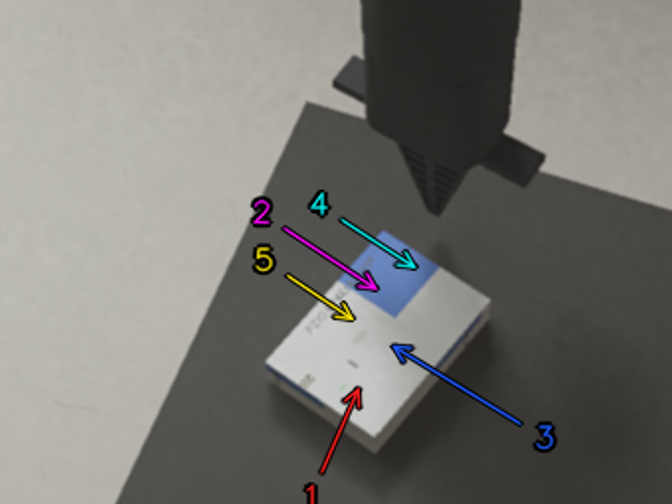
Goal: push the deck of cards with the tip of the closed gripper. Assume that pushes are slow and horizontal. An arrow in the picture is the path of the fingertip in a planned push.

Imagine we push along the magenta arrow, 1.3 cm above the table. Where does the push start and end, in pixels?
From (284, 228) to (375, 288)

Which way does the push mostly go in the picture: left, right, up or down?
right

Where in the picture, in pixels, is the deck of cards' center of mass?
(379, 339)

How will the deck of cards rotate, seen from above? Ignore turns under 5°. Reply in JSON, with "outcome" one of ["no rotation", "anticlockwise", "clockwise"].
{"outcome": "clockwise"}
